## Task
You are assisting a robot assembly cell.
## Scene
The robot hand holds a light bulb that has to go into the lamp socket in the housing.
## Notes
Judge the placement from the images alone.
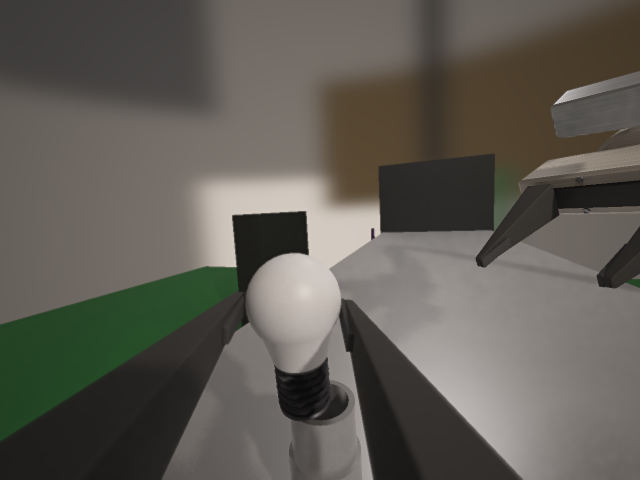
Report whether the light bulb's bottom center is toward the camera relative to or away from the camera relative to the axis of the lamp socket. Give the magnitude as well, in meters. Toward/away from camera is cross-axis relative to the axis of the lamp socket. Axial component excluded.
Toward, 0.0057 m

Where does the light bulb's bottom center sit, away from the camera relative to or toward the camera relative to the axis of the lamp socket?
Toward

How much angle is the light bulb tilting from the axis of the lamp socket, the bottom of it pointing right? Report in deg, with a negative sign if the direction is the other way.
2

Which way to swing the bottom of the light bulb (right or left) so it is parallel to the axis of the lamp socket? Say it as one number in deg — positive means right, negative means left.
-2

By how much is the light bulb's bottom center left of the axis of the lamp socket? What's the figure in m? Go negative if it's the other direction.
0.0084
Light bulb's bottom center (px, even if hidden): (305, 400)
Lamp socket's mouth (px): (322, 399)
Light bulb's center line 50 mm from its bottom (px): (294, 307)
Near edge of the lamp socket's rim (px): (324, 420)
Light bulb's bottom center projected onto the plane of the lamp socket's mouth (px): (306, 409)
